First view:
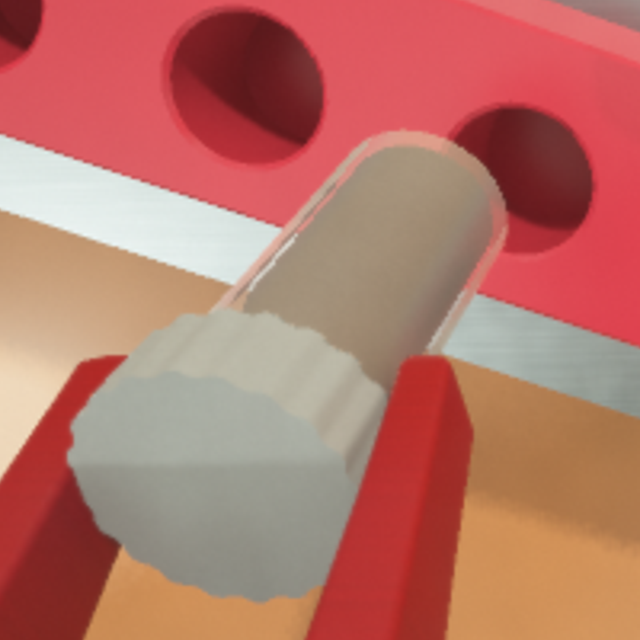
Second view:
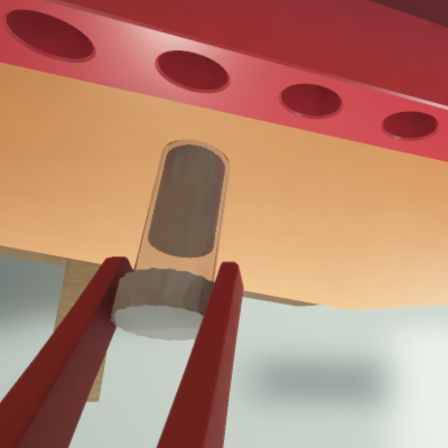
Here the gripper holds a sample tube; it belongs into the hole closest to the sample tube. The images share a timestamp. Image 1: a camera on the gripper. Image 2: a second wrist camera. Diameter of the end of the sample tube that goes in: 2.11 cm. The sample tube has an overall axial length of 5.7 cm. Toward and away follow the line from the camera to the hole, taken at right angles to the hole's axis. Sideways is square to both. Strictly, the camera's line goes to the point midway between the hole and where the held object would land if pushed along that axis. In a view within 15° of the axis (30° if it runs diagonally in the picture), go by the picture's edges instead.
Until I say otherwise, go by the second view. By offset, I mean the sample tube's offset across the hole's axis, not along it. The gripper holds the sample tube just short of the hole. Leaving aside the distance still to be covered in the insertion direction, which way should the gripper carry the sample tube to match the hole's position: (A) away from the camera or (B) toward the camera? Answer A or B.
B

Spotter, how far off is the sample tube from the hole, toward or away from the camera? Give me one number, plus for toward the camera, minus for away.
-1 mm

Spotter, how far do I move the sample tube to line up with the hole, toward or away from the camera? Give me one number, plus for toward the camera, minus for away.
+1 mm

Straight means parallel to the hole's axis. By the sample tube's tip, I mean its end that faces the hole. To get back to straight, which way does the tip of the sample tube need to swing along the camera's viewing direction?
Toward the camera

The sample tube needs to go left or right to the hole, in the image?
Left

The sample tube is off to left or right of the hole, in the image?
Right

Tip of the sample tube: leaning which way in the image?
Right

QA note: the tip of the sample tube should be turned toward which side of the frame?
Left
